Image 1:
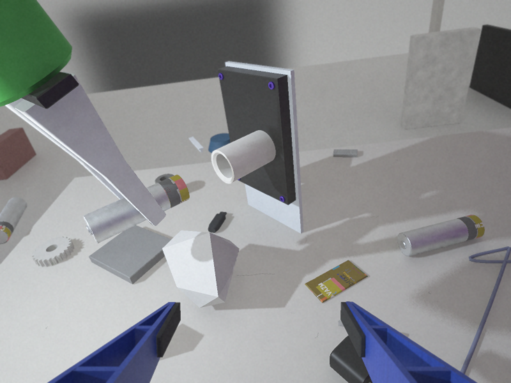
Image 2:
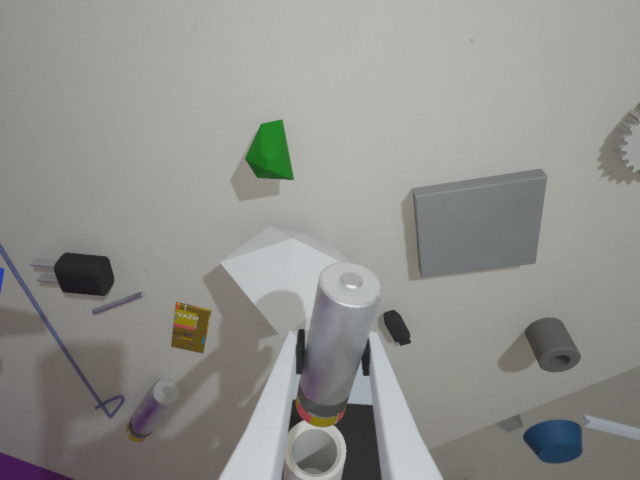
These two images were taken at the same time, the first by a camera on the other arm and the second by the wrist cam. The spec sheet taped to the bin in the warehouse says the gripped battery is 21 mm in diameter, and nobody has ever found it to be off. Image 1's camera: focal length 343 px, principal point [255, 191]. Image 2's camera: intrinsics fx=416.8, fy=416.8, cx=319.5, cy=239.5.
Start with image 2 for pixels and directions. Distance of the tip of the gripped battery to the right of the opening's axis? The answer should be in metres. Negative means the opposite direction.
0.0002
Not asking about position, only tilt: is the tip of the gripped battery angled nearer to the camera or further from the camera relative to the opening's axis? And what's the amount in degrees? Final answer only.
0.8 degrees nearer
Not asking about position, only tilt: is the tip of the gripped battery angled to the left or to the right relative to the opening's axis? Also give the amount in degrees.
4.6 degrees left
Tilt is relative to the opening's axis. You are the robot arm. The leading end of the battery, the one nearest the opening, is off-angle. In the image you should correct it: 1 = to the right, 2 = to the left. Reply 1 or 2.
1
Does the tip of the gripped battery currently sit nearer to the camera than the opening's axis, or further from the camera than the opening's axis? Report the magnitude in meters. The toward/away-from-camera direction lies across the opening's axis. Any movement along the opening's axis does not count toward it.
0.0001 m further
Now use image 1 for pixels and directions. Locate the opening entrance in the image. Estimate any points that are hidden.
[222, 167]
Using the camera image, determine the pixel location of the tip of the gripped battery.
[182, 187]
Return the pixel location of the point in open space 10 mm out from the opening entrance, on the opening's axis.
[212, 172]
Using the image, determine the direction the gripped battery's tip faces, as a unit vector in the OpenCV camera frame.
[0.79, -0.41, 0.45]
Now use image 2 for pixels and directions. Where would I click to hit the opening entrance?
[315, 448]
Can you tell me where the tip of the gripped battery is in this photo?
[320, 403]
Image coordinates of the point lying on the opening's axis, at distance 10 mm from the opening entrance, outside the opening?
[316, 437]
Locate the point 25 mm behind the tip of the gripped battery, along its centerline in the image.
[329, 367]
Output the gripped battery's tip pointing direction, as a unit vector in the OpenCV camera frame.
[-0.14, 0.79, 0.59]
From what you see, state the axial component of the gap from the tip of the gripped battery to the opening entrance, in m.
0.0379
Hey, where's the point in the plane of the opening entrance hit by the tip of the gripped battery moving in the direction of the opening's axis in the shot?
[315, 448]
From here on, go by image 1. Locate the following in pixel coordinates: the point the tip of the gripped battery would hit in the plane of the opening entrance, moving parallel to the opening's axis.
[222, 167]
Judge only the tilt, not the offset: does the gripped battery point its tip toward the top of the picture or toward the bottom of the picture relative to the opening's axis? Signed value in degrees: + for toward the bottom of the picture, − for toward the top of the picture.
1.9
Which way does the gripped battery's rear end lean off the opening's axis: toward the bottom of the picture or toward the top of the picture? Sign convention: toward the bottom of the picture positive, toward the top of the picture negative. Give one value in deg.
-1.9
